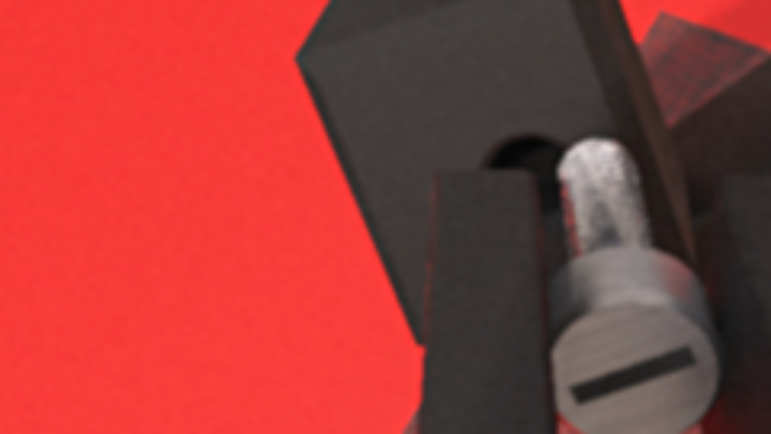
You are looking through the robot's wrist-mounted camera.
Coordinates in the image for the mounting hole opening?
(531, 181)
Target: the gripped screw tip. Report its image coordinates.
(597, 172)
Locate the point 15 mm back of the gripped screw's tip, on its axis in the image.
(614, 271)
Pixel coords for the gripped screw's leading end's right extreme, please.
(635, 173)
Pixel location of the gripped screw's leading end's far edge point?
(595, 205)
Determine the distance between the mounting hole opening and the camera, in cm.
11.6 cm
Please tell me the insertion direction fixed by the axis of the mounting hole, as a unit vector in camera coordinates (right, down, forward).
[0.14, -0.31, 0.94]
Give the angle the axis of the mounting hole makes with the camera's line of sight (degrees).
25
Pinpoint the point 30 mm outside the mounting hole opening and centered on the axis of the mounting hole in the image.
(506, 390)
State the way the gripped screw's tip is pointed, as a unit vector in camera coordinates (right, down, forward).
[0.05, -0.34, 0.94]
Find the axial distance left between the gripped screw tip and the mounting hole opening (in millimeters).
2.3
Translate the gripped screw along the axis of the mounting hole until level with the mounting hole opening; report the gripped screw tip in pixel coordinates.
(598, 160)
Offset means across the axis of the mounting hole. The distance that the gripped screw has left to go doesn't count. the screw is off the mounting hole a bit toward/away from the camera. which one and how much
toward, 2.4 mm
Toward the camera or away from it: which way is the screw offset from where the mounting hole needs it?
Toward
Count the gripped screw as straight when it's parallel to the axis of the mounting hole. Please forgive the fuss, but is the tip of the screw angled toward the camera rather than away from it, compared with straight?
Yes
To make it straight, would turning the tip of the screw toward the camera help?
No
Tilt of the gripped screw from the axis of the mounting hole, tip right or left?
Left
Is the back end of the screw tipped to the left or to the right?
right
